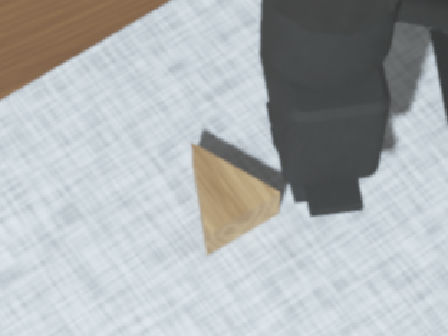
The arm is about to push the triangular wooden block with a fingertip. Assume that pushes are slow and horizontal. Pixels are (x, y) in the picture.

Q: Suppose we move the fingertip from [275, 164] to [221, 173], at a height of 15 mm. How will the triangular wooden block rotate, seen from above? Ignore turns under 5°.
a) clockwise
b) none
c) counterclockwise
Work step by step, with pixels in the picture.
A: In the picture, it goes mostly left.
The center of mass is at [225, 200].
The push's line passes above the center of mass.
Pushing left, above the center of mass, turns it counterclockwise.
Answer: c
